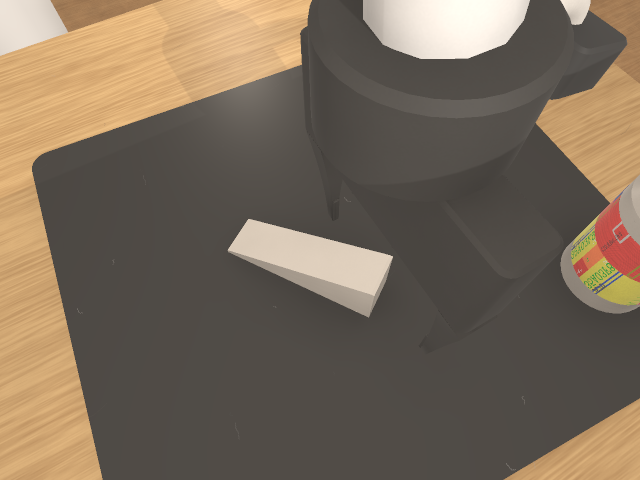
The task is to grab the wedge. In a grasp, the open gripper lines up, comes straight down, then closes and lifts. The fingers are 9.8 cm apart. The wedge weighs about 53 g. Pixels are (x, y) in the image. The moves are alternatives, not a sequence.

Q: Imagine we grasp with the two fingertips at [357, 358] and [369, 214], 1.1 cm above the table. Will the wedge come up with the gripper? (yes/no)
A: yes

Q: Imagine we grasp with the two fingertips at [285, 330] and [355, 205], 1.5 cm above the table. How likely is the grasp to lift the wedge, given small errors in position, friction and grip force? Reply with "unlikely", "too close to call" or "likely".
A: likely

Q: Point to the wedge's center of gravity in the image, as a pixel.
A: [325, 267]

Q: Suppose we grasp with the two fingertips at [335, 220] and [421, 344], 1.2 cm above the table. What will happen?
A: It slips out as the fingers close.

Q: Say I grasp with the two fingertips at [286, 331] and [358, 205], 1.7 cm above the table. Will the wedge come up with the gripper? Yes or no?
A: Yes

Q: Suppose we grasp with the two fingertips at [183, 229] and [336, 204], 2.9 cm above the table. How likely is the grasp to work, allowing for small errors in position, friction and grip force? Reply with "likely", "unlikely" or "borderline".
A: unlikely
